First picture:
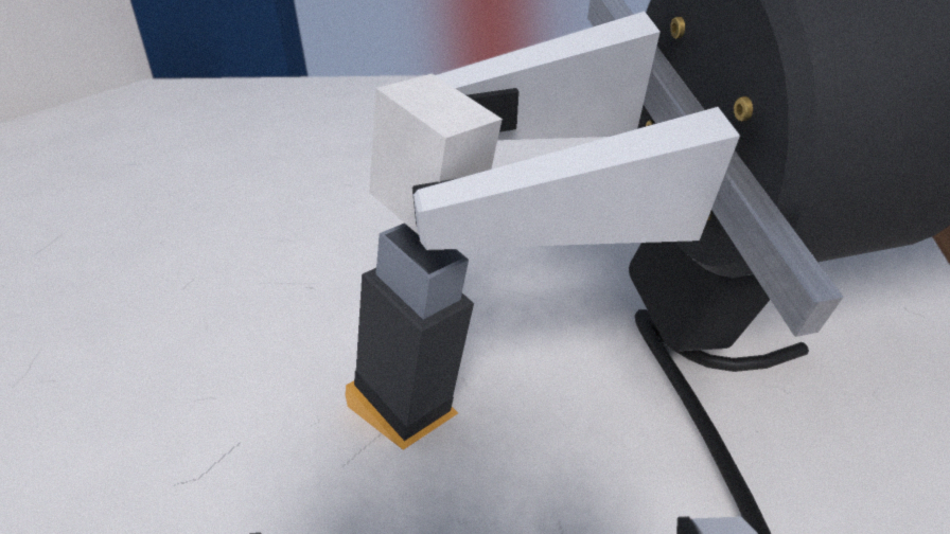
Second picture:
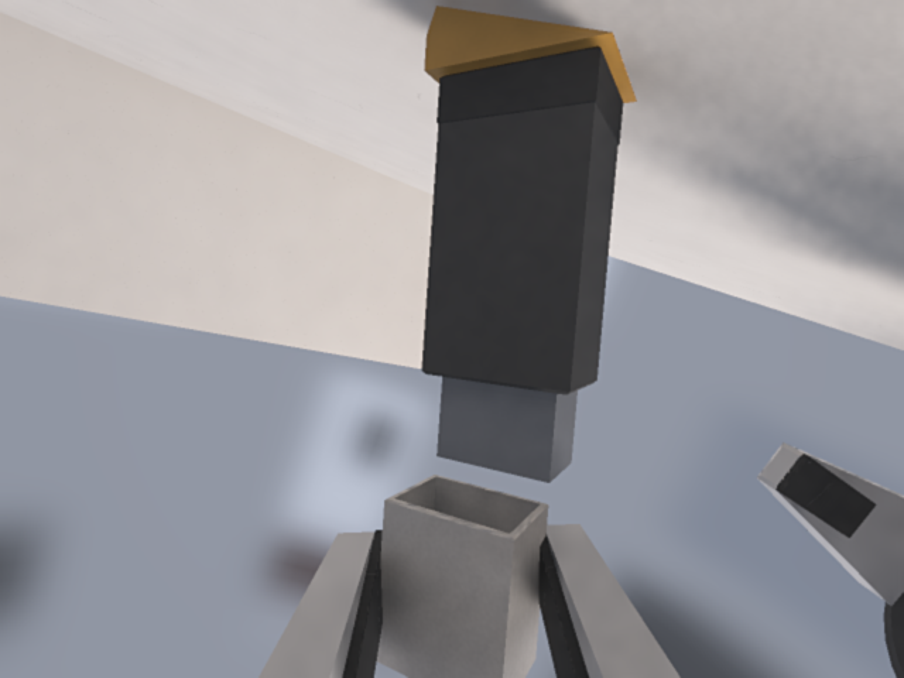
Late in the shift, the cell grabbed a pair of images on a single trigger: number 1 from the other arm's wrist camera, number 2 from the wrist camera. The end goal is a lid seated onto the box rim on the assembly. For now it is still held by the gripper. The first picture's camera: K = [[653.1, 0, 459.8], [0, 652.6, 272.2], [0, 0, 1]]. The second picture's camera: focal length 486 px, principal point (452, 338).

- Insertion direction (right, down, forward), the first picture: [-0.15, 0.74, 0.66]
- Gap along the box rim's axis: 7.7 mm
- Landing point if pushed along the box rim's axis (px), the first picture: (421, 231)
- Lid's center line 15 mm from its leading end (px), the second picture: (461, 583)
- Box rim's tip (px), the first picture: (423, 246)
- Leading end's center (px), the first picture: (424, 207)
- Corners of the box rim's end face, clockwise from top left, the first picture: (379, 233), (418, 217), (468, 259), (429, 278)

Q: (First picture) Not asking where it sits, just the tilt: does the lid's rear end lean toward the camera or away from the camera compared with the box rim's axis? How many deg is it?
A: 0°
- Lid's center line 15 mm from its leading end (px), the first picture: (431, 157)
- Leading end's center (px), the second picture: (468, 501)
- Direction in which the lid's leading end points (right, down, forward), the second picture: [0.07, -1.00, -0.06]

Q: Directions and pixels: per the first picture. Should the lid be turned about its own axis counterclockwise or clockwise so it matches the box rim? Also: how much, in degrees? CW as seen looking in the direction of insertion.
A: 0°

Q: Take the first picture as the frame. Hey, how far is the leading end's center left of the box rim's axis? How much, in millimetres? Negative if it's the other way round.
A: 1.2

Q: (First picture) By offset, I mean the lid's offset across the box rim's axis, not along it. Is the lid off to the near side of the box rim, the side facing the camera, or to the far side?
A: far

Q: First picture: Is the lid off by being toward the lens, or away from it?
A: Away from the lens, 5.8 mm.

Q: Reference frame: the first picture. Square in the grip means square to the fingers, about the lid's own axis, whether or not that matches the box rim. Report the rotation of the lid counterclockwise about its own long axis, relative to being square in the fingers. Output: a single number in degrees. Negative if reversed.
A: 29
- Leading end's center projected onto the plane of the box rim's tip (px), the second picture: (471, 458)
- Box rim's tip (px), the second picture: (504, 459)
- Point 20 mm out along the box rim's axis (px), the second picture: (496, 569)
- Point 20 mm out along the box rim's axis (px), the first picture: (433, 181)

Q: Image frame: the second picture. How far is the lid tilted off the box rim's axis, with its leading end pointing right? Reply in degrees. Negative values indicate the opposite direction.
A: 0
